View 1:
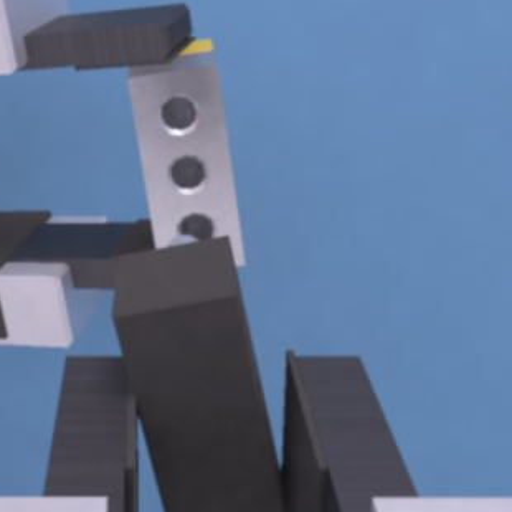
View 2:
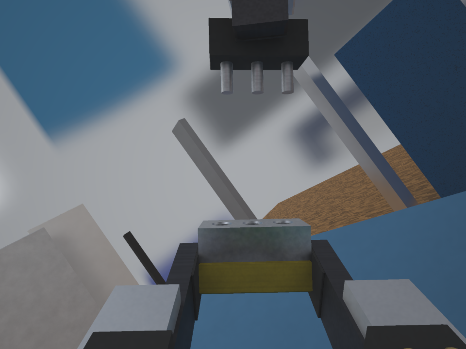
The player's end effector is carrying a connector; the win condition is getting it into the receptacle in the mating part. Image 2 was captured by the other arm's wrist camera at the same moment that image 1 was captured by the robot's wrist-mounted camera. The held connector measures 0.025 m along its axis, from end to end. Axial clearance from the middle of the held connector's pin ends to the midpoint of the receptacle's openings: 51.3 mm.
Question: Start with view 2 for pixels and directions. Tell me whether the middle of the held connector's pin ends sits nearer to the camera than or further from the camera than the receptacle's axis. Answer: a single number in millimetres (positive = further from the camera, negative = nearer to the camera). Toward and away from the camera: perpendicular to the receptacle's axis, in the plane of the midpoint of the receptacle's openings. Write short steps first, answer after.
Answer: View 2: leading end at [257, 92], receptacle at [252, 222]
View 1: leading end at [203, 331], receptacle at [188, 174]
Let g be the gap along the axis, d the offset away from view 2's camera, and s the offset to the right in view 2
s ≈ 3.3 mm
In view 2 it looks 50.5 mm out along the axis: 0.98 g + 0.18 d = 50.5
In view 1 it looks 0.3 mm across the axis (right is positive): 1.0 d - 0.02 s = 0.3
Solving: g = 51.5 mm, d = 0.4 mm
Final answer: 0.4
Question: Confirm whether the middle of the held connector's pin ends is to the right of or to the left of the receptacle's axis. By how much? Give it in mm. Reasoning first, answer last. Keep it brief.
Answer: Leading end at [257, 92], receptacle at [252, 222]
Gap along the axis ≈ 51.3 mm
Pushed straight in, it lands at [260, 222]
Its miss has a component of 8.4 px to the right
Scale that way ≈ 2.56 px/mm
Offset = 8.4 / 2.56 = 3.3 mm
Final answer: right, 3.3 mm
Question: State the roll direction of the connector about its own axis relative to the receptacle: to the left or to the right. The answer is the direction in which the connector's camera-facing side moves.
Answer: right
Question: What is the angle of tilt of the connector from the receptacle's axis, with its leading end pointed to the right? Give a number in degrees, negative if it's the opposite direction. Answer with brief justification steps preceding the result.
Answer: Leading end at [257, 92]
20 mm back along its center line: [256, 41]
If it were straight, that would be at [256, 42]
The difference has a component of 0.0 px to the right
At about 2.55 px/mm, that's 0.0 / 2.55 = 0.0 mm
Its back end leans asin(0.0 / 20) = 0° that way
Final answer: 0
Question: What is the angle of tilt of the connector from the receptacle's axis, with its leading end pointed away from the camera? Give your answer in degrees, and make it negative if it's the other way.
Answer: 1
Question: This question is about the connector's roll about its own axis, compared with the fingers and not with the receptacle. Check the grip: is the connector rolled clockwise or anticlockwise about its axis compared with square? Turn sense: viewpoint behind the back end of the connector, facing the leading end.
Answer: anticlockwise
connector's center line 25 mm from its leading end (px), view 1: [210, 453]
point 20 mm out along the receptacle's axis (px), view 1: [191, 216]
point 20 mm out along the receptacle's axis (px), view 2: [251, 172]
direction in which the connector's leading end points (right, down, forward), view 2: [0.03, 1.00, 0.01]
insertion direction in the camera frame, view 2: [0.02, 1.00, -0.01]
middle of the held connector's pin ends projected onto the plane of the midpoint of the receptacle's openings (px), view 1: [190, 190]
